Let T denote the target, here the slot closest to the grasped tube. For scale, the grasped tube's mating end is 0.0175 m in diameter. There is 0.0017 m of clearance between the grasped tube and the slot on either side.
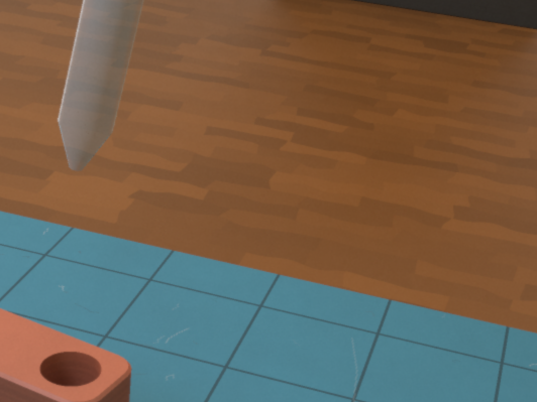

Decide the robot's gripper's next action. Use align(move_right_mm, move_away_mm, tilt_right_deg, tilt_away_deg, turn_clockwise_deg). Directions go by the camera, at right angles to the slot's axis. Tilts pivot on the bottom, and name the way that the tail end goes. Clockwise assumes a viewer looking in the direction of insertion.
align(0.9, -2.1, -9, 5, 0)
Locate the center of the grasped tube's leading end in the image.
(76, 167)
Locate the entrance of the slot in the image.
(70, 368)
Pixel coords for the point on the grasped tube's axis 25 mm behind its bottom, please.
(91, 98)
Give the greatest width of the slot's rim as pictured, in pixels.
62
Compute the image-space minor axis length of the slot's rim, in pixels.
35
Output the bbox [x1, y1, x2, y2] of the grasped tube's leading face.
[69, 163, 82, 171]
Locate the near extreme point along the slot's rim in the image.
(70, 386)
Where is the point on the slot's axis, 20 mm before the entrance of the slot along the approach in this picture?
(72, 317)
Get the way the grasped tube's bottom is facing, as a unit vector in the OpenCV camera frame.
[-0.23, 0.87, 0.44]
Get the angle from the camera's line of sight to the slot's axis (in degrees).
56
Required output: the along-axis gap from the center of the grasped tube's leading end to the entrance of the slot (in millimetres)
74.2
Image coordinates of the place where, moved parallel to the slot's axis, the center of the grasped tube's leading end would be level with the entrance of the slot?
(68, 364)
